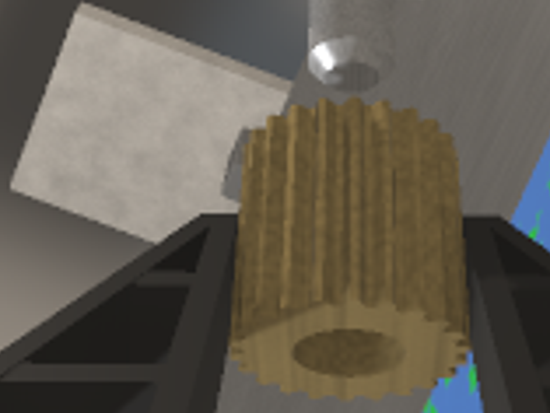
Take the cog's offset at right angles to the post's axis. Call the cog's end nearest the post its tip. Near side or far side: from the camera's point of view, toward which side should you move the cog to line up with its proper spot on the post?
Near side
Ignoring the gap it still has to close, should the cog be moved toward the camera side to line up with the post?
Yes
